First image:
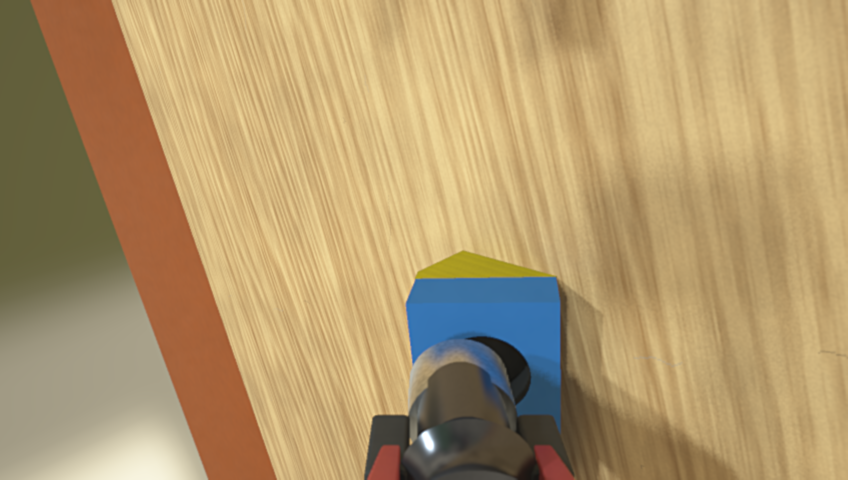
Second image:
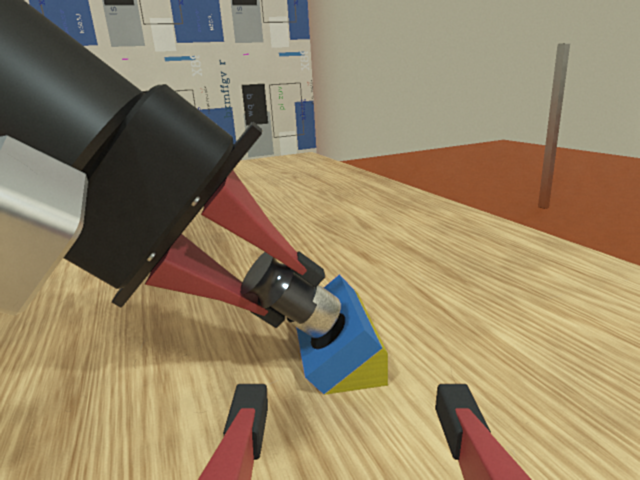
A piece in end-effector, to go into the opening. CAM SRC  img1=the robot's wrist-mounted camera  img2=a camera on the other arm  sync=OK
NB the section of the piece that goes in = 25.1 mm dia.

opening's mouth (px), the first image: [484, 375]
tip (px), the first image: [458, 380]
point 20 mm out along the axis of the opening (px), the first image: [479, 424]
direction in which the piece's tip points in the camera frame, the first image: [0.00, -0.32, 0.95]
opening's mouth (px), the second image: [327, 330]
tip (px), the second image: [325, 317]
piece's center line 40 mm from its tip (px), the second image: [267, 278]
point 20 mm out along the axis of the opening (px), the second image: [304, 308]
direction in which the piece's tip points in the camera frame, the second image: [0.75, 0.57, 0.35]
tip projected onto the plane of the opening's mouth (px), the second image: [337, 329]
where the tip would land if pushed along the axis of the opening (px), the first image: [461, 356]
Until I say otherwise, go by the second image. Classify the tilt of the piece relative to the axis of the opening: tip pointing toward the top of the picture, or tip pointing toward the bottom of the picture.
up
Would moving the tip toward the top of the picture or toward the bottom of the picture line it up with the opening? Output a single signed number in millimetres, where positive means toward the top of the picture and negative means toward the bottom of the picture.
-4.1
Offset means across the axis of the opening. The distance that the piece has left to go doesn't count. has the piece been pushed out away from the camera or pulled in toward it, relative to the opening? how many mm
pulled in toward the camera, 7.4 mm
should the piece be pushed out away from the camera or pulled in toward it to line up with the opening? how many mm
pushed out away from the camera, 7.4 mm
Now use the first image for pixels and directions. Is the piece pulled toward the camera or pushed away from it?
pulled
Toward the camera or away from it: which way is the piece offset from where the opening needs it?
Toward
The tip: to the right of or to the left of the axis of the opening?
left
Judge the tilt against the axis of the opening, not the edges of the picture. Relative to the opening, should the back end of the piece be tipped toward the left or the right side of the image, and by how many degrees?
Toward the left side, 9 degrees
